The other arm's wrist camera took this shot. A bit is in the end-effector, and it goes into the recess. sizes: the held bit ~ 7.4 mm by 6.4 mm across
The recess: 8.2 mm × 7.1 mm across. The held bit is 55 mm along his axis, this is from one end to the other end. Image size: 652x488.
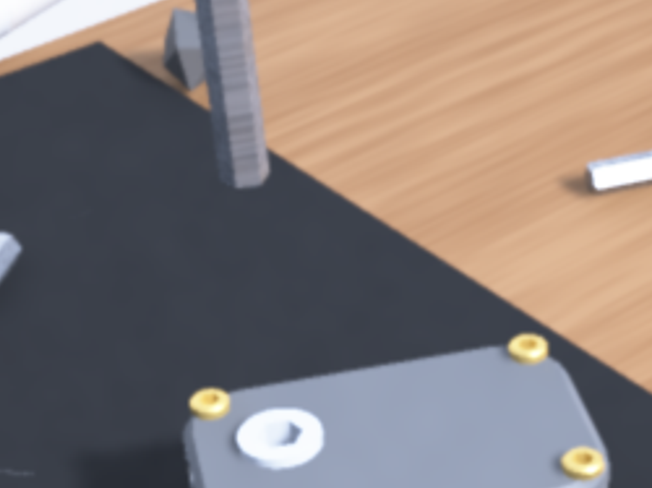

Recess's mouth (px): [279, 433]
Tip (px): [245, 178]
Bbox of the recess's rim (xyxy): [256, 420, 303, 447]
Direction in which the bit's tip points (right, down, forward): [0.05, 0.75, 0.66]
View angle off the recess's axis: 54 deg
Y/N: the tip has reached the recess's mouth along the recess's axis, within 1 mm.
No
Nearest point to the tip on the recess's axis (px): [245, 175]
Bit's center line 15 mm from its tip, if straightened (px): [232, 84]
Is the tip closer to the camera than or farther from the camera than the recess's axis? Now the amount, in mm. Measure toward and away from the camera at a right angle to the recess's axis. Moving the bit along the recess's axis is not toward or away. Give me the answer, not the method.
0.8 mm closer
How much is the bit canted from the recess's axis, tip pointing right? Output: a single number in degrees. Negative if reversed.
0
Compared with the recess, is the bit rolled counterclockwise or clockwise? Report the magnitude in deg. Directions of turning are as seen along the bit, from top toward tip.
2 deg counterclockwise
